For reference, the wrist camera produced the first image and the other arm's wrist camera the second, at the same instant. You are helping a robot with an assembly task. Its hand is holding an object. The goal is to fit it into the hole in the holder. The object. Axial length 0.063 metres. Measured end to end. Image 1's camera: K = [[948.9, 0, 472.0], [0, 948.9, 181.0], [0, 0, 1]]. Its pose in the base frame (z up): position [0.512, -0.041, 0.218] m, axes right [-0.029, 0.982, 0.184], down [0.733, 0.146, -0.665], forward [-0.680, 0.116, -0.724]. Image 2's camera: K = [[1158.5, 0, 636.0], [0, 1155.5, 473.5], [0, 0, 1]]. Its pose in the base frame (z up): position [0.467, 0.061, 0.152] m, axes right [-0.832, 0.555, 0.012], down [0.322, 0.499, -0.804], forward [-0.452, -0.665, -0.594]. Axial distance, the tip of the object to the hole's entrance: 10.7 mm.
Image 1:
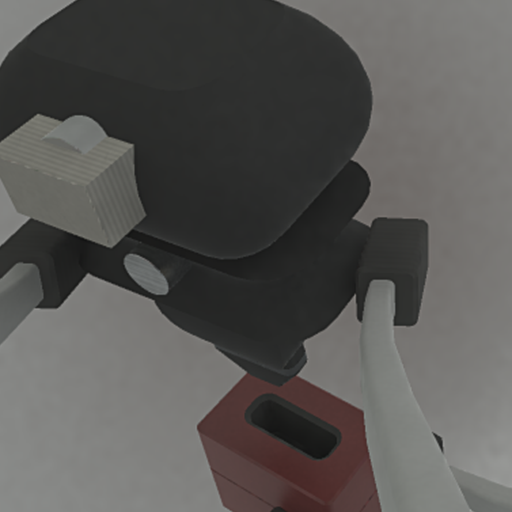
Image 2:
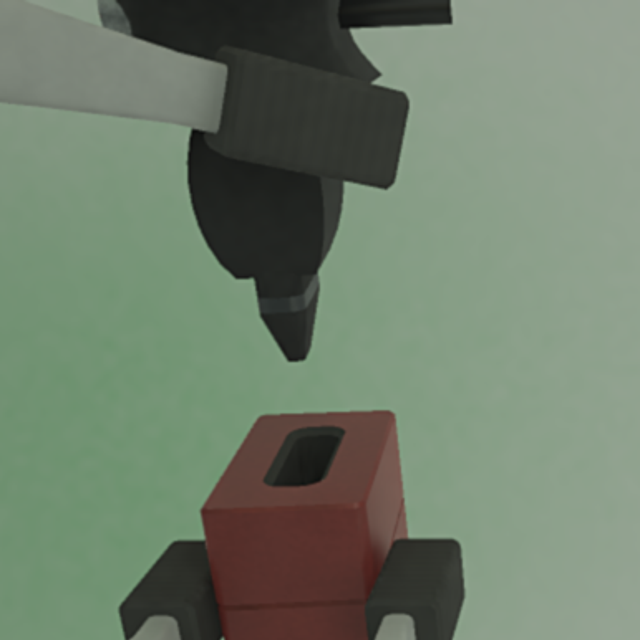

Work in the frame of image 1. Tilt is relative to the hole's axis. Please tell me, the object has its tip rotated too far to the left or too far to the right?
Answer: Too far to the right.
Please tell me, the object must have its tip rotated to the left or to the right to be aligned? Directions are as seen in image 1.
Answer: To the left.
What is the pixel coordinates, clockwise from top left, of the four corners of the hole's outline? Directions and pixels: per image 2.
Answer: (296, 429), (340, 428), (316, 482), (267, 484)
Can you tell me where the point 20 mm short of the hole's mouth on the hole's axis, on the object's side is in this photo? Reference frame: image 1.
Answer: (275, 346)
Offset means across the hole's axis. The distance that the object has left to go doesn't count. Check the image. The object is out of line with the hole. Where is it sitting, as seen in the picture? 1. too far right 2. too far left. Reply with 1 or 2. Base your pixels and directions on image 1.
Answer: 2
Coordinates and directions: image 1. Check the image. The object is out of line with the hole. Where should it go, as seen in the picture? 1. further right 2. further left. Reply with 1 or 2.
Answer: 1
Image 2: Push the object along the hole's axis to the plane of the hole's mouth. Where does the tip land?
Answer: (311, 444)
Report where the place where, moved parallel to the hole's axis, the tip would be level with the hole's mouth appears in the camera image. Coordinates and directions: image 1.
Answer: (277, 417)
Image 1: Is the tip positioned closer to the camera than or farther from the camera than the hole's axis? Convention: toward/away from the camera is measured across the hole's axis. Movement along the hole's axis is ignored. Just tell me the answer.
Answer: farther
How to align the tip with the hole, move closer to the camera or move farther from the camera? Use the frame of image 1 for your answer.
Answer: closer
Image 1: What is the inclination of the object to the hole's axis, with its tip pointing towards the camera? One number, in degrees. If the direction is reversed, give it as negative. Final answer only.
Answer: 1
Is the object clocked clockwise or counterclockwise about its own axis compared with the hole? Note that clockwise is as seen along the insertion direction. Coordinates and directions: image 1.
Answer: counterclockwise
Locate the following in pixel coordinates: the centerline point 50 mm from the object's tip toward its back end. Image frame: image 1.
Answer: (186, 118)
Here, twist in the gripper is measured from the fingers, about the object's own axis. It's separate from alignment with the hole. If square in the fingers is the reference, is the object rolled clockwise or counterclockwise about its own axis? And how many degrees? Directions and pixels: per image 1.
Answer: clockwise, 23°
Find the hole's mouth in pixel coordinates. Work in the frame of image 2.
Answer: (306, 454)
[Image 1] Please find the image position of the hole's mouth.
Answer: (292, 425)
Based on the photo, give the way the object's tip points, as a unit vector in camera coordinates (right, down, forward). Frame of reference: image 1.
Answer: [0.05, 0.75, 0.66]
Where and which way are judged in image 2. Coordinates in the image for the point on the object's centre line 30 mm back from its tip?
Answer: (256, 66)
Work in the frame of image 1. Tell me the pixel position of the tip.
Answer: (268, 376)
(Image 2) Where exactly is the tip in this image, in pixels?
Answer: (299, 354)
